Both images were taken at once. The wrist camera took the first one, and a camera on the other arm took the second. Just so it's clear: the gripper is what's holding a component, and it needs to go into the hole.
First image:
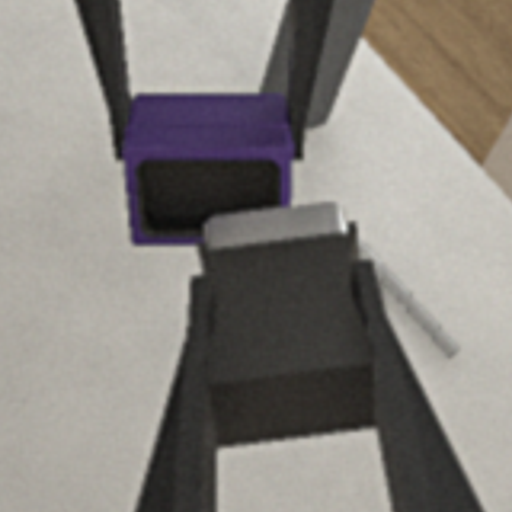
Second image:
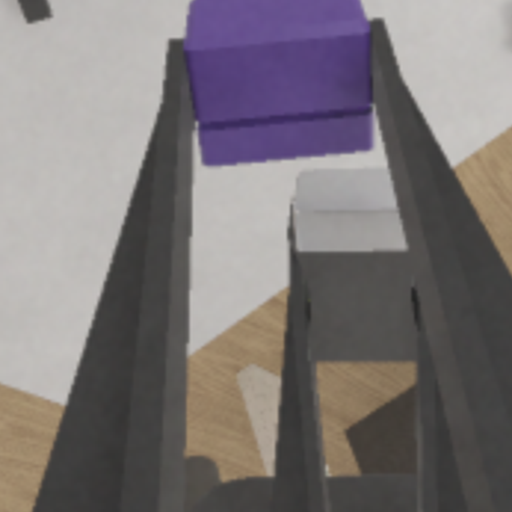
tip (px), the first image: (278, 241)
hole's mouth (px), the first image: (209, 199)
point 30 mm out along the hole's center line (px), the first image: (207, 299)
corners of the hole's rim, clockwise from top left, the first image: (139, 163), (276, 163), (274, 233), (145, 234)
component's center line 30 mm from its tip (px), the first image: (290, 359)
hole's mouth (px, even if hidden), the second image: (285, 129)
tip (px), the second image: (354, 188)
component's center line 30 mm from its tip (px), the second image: (362, 305)
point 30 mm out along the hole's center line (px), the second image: (298, 259)
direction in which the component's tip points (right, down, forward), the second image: [-0.10, -0.85, -0.51]
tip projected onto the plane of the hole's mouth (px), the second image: (350, 123)
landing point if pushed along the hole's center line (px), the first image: (274, 198)

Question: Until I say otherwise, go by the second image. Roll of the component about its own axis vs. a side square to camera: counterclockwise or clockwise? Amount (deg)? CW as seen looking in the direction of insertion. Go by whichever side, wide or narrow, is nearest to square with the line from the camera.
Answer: counterclockwise, 3°

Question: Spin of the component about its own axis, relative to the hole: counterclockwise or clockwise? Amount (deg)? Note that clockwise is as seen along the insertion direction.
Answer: counterclockwise, 8°

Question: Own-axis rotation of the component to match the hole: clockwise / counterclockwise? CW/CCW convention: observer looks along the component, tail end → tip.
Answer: clockwise

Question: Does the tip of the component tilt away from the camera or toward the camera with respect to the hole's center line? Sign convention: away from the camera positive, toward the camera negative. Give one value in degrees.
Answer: -1

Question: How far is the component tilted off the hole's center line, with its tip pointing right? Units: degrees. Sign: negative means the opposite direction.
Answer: -1

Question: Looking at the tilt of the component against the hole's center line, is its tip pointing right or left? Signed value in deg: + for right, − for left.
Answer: -1

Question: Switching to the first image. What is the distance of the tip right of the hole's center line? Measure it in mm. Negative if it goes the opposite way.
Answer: 12

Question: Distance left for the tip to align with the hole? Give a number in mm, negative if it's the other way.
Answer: 12
